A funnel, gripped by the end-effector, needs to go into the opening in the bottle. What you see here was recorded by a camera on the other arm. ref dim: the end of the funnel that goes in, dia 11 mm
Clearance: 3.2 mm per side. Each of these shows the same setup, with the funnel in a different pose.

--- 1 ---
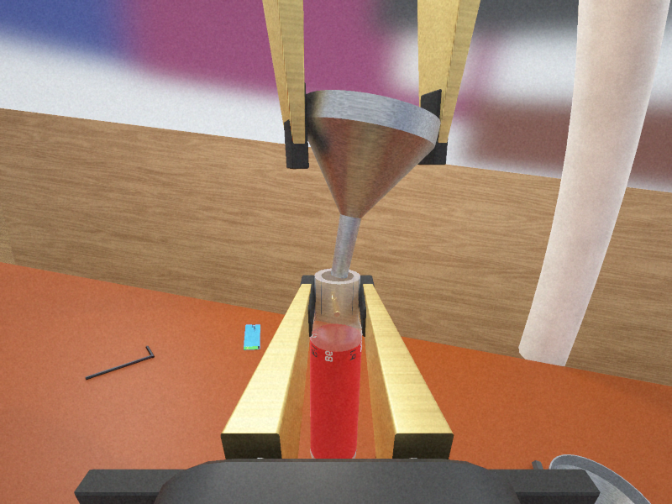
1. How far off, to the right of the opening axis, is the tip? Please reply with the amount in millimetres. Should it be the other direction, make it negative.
0.8

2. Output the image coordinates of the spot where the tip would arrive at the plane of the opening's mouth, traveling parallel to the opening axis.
(339, 277)

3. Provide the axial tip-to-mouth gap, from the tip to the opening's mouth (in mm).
0.9 mm

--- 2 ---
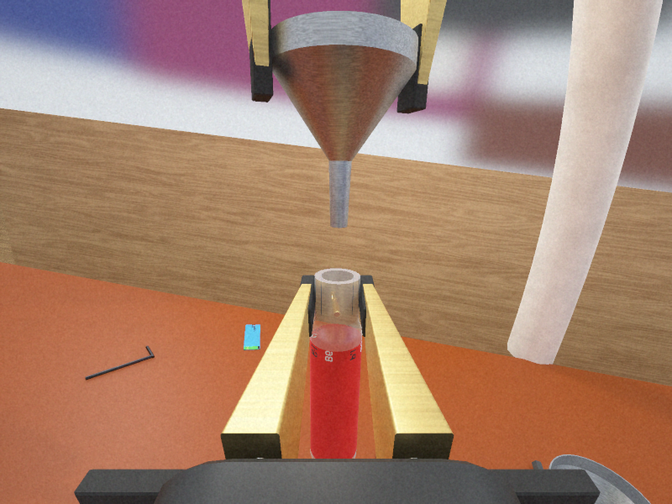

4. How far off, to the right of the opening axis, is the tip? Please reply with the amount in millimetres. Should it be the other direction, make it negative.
0.0

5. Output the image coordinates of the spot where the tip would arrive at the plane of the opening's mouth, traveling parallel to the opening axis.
(337, 275)

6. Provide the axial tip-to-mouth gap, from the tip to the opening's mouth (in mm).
26.8 mm

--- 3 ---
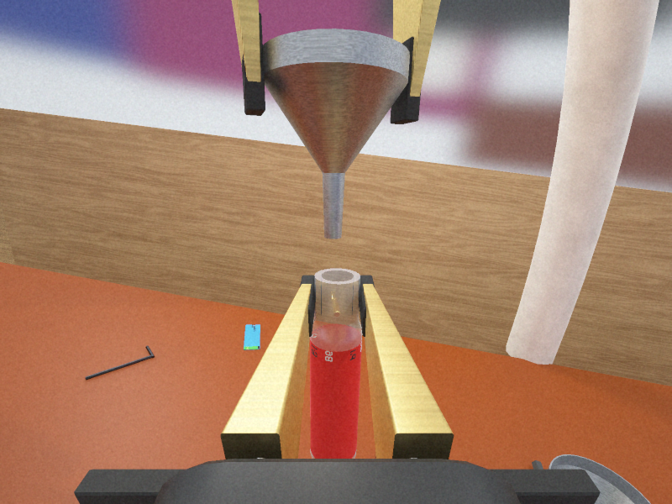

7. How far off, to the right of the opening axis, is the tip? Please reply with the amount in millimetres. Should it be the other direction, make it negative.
-2.9

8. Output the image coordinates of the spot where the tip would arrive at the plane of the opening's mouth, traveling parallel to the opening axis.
(332, 276)

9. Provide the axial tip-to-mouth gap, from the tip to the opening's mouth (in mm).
21.2 mm

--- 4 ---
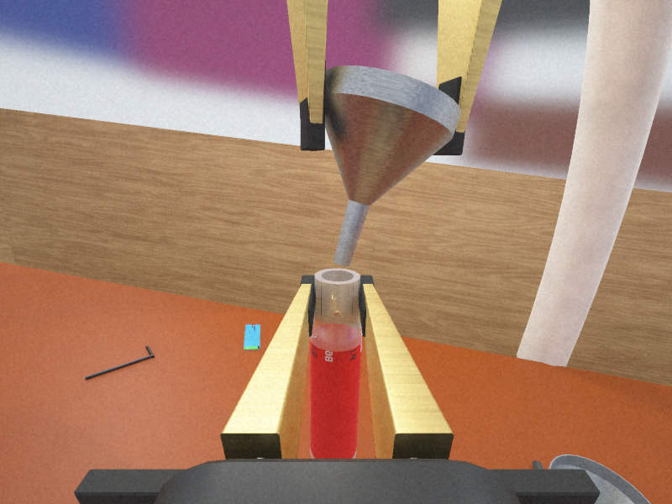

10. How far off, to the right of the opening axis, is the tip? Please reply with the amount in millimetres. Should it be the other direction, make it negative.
1.8

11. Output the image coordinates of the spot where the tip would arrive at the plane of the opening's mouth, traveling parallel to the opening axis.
(340, 279)

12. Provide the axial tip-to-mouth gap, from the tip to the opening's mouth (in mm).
8.6 mm

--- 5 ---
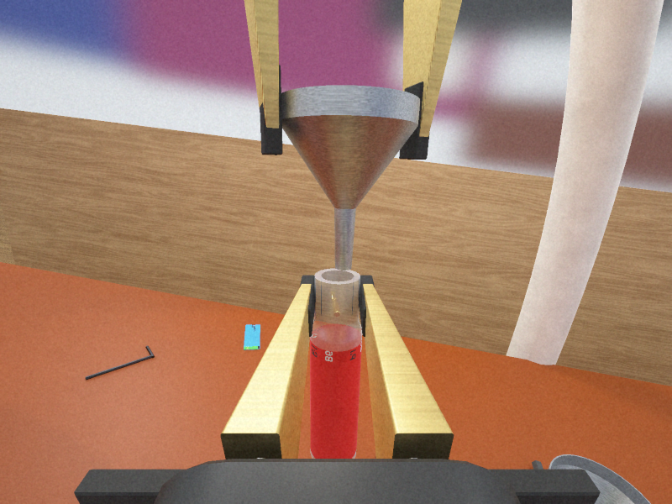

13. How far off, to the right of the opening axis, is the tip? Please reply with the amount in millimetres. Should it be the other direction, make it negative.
2.9

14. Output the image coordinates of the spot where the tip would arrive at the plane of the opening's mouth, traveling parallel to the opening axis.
(343, 275)

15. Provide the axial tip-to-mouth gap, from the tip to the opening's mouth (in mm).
4.3 mm

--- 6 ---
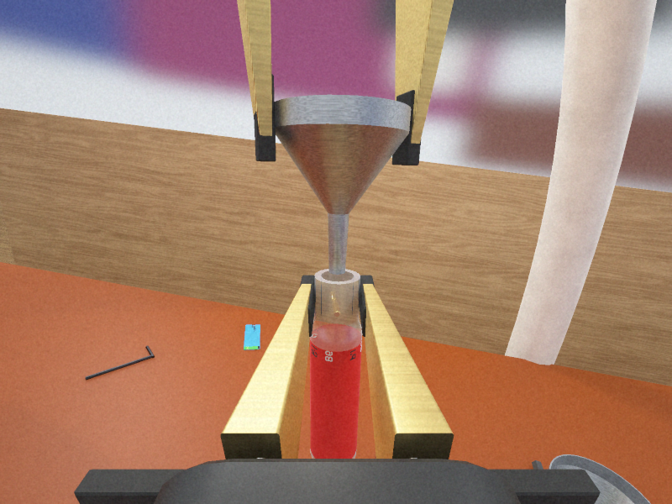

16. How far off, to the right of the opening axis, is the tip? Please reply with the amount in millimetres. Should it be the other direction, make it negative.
-0.3

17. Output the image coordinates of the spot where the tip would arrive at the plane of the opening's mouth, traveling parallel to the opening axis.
(337, 274)

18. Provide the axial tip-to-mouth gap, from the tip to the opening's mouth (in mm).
1.3 mm

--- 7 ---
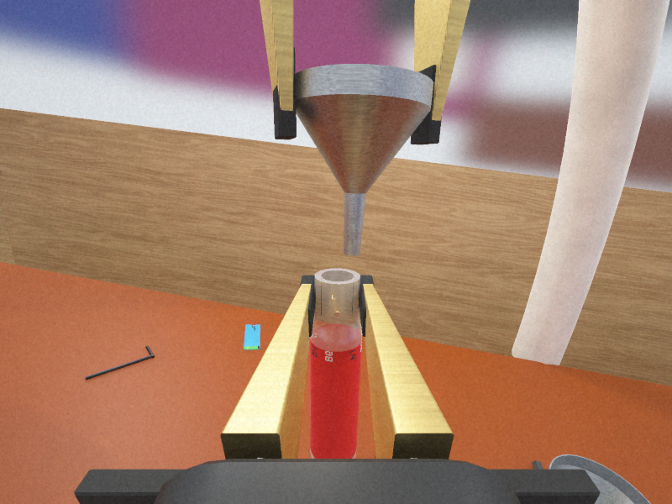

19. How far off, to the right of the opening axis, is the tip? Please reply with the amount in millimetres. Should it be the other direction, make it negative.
7.1

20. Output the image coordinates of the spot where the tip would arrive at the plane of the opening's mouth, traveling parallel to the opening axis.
(350, 274)

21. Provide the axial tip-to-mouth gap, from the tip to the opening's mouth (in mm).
11.7 mm

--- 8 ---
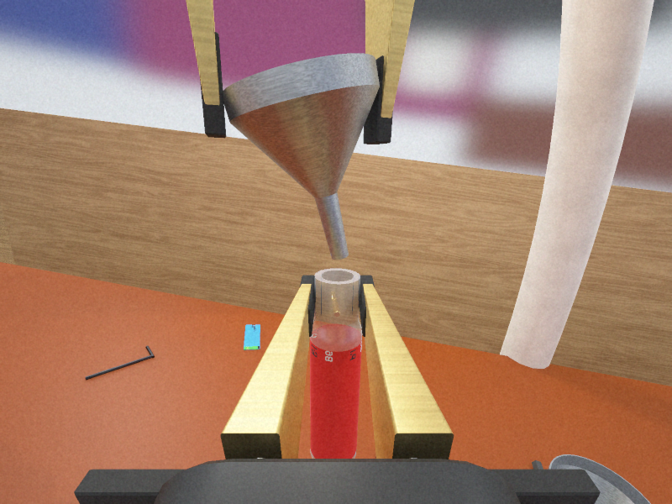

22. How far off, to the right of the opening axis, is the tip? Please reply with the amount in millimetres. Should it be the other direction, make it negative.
1.1

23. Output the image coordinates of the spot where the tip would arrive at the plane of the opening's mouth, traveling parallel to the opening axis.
(339, 279)

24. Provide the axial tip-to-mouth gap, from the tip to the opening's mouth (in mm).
12.5 mm
